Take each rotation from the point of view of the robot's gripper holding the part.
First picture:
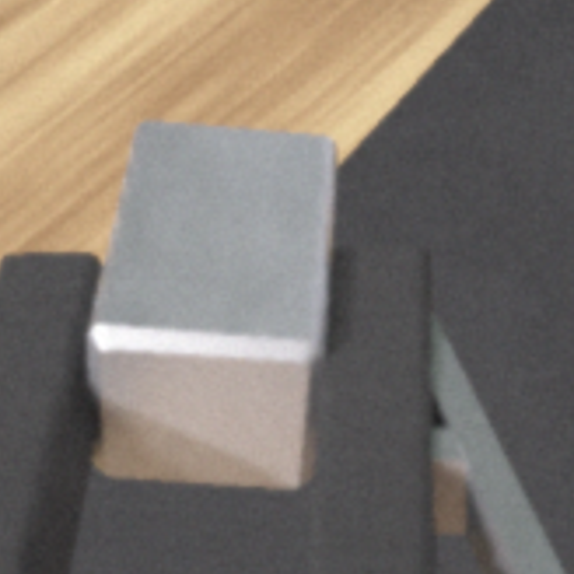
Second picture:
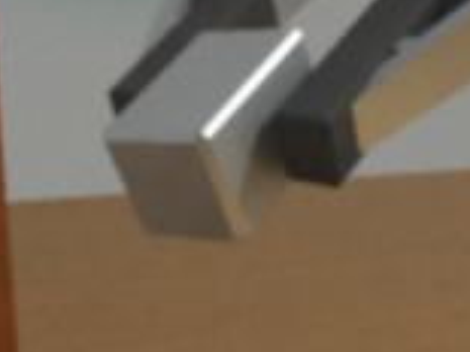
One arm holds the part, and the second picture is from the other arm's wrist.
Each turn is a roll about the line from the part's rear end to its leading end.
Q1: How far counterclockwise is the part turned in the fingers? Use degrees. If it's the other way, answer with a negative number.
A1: -8
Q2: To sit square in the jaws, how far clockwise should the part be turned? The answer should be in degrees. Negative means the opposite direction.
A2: -8
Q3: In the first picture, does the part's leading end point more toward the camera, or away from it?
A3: Away
